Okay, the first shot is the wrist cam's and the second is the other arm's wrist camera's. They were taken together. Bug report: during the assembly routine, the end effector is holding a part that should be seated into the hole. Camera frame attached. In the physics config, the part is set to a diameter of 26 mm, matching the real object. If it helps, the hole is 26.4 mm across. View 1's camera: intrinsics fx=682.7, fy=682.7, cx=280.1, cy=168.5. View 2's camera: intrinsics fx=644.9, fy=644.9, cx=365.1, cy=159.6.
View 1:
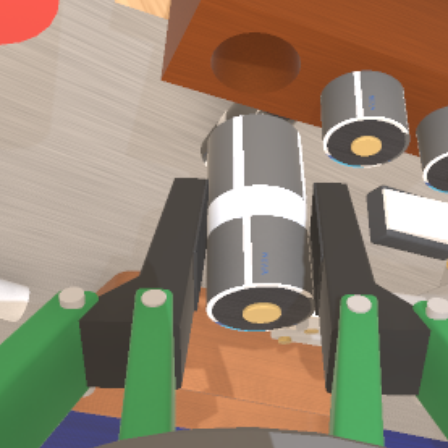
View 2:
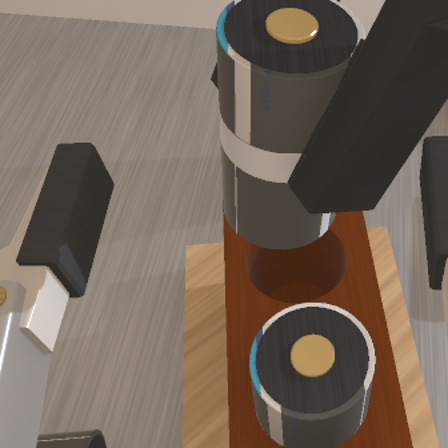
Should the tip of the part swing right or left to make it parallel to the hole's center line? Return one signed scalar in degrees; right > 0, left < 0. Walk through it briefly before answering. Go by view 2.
Tip at (280, 203)
50 mm back along its center line: (292, 28)
If it were straight, that would be at (272, 23)
The difference has a component of 19.2 px right
At about 5.74 px/mm, that's 19.2 / 5.74 = 3.3 mm
Its tail end leans asin(3.3 / 50) = 4° that way, so its tip points left
Final answer: 4
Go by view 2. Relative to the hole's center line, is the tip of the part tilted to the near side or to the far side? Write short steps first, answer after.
Tip at (280, 203)
50 mm back along its center line: (292, 28)
If it were straight, that would be at (272, 23)
The difference has a component of 4.5 px to the near side
At about 3.36 px/mm, that's 4.5 / 3.36 = 1.3 mm
Its tail end leans asin(1.3 / 50) = 1° that way, so its tip points to the far side
Final answer: far side
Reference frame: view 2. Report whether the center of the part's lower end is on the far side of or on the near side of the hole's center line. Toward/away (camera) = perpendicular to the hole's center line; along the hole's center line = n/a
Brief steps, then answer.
View 2: tip at (280, 203), hole at (296, 259)
View 1: tip at (254, 143), hole at (255, 64)
Let g be the gap along the axis, d the offset away from view 2's camera, and s the offset to the right in view 2
s ≈ -3.5 mm
In view 2 it looks 12.9 mm out along the axis: 0.56 g + 0.83 d + 0.01 s = 12.9
In view 1 it looks 21.7 mm out along the axis: 0.74 g - 0.3 d - 0.6 s = 21.7
Solving: g = 25.8 mm, d = -1.8 mm
Final answer: near side
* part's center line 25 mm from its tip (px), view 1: (257, 220)
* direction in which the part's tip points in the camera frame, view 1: [-0.06, -0.80, 0.59]
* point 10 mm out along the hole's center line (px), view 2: (296, 236)
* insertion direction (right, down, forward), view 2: [-0.07, 0.68, 0.73]
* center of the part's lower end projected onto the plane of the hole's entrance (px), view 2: (283, 266)
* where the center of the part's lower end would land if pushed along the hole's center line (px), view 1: (256, 74)
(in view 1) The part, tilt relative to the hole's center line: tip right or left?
left
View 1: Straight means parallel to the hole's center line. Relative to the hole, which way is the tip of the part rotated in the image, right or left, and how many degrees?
Left, 3 degrees
